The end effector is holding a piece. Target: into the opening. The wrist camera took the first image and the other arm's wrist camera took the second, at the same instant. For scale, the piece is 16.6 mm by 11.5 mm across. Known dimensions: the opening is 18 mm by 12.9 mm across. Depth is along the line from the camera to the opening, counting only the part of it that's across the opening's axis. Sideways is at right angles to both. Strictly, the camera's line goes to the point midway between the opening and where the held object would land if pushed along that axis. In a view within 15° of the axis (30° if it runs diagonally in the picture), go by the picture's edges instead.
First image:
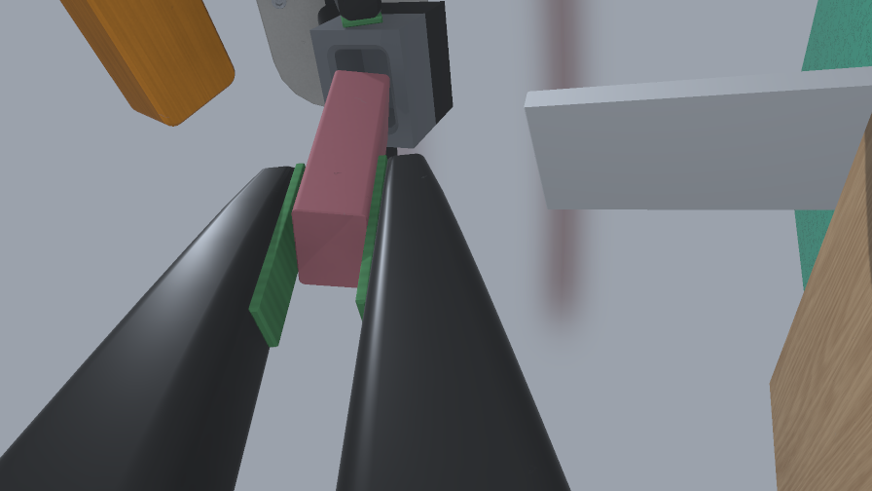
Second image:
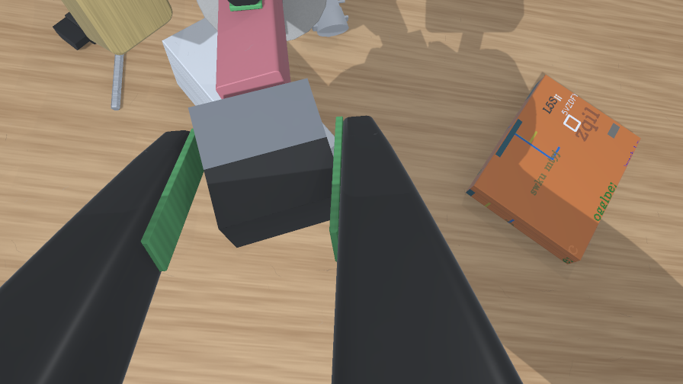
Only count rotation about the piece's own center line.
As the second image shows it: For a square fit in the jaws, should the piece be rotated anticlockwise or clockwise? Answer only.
clockwise
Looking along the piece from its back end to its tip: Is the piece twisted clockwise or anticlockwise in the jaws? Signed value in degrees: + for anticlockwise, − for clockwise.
-12
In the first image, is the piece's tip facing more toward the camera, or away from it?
away
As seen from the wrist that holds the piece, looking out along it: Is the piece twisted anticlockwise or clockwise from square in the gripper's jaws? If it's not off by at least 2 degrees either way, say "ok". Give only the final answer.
clockwise
